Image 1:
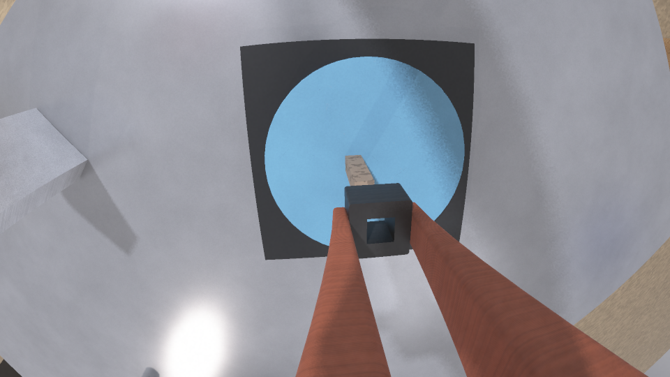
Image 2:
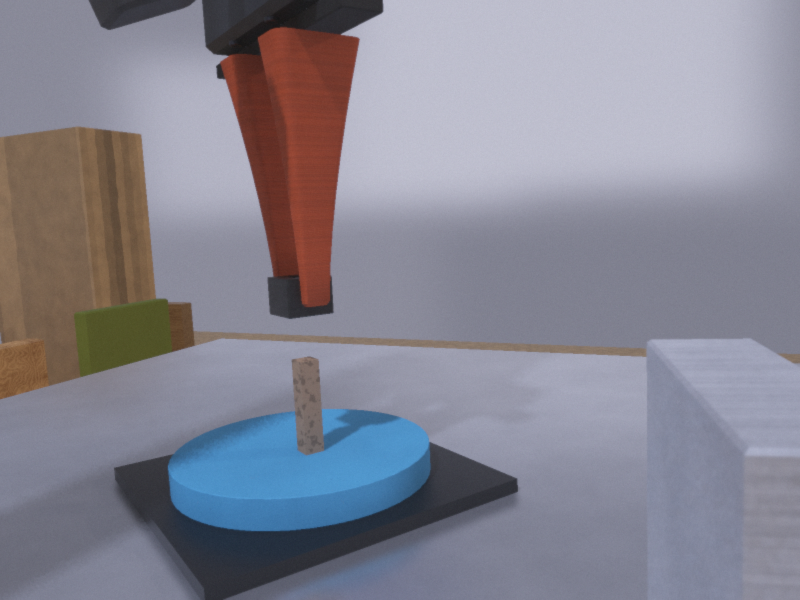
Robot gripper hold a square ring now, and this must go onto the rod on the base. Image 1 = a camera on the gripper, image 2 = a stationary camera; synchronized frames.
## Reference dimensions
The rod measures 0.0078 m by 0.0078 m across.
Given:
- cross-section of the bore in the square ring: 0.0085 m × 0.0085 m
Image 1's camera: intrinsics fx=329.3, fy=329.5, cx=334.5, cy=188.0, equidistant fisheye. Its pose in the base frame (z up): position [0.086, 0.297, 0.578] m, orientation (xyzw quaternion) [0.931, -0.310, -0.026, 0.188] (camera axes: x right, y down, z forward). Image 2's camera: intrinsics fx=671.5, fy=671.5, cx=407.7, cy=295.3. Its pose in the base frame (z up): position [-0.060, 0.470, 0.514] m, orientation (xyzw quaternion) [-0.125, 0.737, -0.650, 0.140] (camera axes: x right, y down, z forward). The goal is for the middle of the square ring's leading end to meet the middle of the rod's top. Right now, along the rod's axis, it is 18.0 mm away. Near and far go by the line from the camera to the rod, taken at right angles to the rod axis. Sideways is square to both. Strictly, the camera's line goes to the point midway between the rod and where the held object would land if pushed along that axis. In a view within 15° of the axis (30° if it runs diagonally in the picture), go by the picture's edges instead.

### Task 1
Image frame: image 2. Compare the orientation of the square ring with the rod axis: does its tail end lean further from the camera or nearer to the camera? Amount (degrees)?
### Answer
0°

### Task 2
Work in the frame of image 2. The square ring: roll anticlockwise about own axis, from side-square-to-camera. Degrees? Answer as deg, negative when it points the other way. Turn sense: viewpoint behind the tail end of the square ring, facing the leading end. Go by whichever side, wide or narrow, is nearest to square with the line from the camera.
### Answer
25

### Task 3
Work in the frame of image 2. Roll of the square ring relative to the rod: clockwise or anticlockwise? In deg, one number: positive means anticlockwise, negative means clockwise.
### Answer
0
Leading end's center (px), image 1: [372, 210]
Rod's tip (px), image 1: [364, 190]
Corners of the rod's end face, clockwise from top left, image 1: [354, 182], [374, 180], [374, 199], [354, 200]
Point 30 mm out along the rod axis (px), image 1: [379, 227]
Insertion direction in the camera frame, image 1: [-0.07, -0.37, 0.93]
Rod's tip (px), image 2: [305, 359]
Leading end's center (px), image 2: [301, 313]
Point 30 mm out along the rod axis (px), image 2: [300, 282]
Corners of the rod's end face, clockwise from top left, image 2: [291, 359], [309, 356], [318, 359], [300, 362]
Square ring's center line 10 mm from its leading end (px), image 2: [299, 288]
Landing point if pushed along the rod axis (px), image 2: [304, 359]
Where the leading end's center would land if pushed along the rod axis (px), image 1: [364, 190]

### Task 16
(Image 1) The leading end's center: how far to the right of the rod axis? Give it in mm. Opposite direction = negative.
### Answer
0
